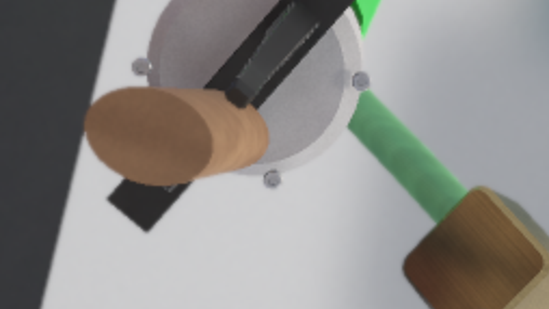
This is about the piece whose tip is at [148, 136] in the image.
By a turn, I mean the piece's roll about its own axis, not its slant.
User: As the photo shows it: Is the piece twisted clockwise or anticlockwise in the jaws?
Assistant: Anticlockwise
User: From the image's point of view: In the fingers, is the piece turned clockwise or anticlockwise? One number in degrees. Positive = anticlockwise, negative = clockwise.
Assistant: 27
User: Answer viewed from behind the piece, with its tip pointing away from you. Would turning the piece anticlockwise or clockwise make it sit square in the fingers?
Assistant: Anticlockwise
